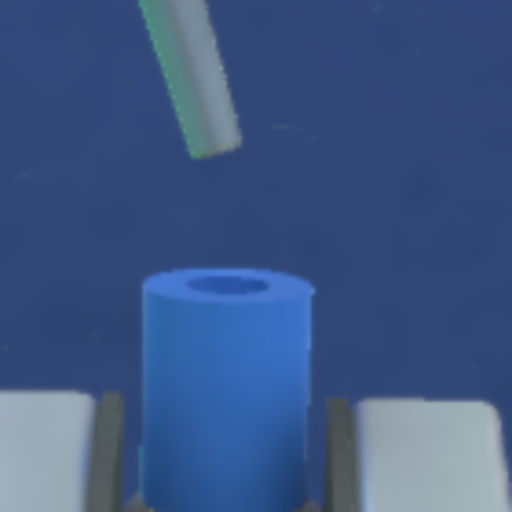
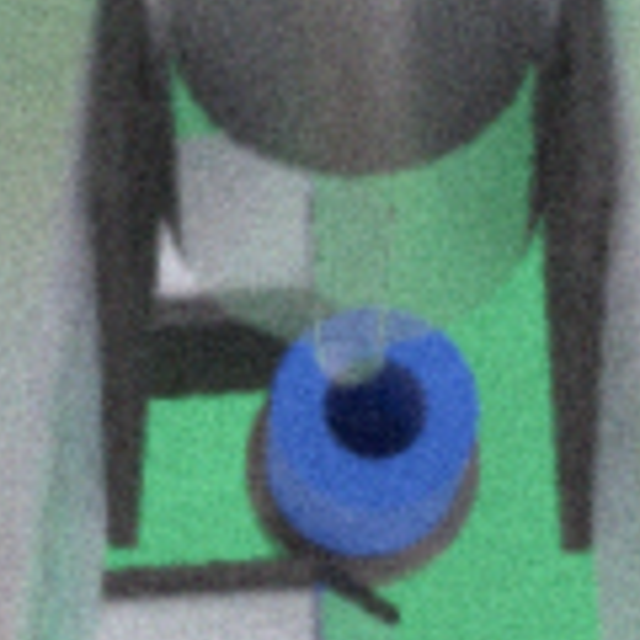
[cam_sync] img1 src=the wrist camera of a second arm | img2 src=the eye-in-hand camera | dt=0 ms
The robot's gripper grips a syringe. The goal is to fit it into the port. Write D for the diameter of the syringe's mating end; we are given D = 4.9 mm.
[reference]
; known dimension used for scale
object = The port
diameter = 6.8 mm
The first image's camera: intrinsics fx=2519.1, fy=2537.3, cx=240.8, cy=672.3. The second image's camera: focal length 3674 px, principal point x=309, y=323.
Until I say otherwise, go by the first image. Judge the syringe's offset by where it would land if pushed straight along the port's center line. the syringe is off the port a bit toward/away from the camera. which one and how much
toward, 2.0 mm
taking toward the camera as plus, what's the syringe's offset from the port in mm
+2.0 mm
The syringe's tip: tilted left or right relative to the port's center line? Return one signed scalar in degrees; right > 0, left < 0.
18
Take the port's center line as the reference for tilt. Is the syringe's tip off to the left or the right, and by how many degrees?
The right, 18°
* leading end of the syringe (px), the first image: x=216, y=149
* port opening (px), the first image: x=227, y=285
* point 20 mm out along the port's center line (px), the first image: x=233, y=20
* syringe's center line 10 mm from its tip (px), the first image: x=177, y=19
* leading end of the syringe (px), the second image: x=350, y=355
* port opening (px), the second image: x=375, y=408
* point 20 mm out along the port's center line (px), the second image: x=391, y=337
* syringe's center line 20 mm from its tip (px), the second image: x=351, y=174
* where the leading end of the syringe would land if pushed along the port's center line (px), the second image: x=343, y=392
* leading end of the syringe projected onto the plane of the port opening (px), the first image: x=214, y=290
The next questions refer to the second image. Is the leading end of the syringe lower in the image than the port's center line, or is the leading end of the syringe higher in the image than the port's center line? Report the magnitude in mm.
1.0 mm higher
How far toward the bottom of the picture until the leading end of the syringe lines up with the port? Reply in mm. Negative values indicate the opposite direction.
1.0
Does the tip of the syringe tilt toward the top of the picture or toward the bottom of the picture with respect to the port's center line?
down
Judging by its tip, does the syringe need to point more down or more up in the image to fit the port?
up
